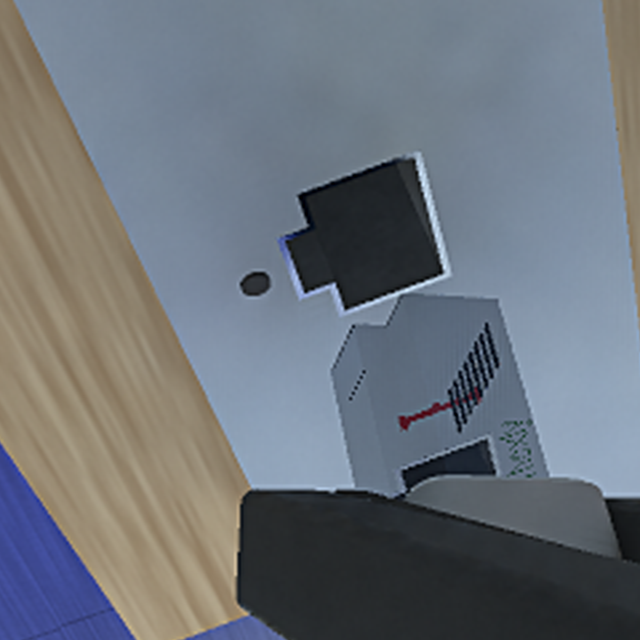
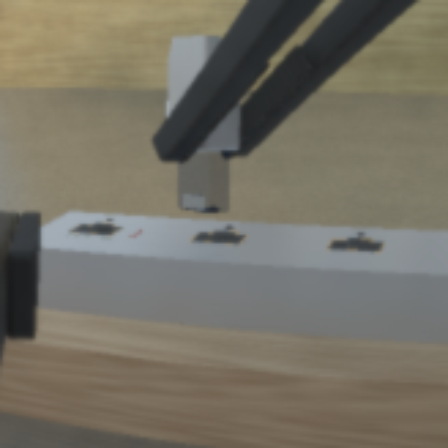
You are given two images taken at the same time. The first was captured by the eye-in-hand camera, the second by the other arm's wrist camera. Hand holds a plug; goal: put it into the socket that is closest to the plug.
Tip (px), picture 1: [419, 349]
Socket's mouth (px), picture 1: [377, 236]
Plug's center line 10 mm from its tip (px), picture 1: [451, 475]
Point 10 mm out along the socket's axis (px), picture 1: [424, 349]
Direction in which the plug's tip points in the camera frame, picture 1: [-0.18, -0.77, 0.61]
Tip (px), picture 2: [203, 209]
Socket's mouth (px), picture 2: [219, 238]
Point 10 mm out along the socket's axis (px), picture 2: [217, 199]
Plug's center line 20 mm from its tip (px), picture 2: [203, 128]
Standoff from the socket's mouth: 7.1 mm
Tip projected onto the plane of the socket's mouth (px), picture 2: [204, 237]
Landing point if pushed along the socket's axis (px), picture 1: [387, 272]

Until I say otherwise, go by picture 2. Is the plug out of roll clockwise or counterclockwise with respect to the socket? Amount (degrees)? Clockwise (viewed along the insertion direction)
29° clockwise

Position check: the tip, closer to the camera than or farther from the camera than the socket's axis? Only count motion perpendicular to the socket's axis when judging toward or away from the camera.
Farther

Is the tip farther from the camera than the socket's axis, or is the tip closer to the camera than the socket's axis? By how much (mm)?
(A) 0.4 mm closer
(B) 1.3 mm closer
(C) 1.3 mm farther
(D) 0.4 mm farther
C

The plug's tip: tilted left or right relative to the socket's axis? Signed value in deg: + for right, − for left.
-2

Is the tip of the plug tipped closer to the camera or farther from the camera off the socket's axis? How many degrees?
6° closer

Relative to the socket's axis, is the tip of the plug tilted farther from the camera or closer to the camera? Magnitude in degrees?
6° closer

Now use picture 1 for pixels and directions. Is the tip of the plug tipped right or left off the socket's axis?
Right

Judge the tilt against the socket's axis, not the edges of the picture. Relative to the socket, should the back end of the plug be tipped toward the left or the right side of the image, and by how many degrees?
Toward the right side, 7 degrees
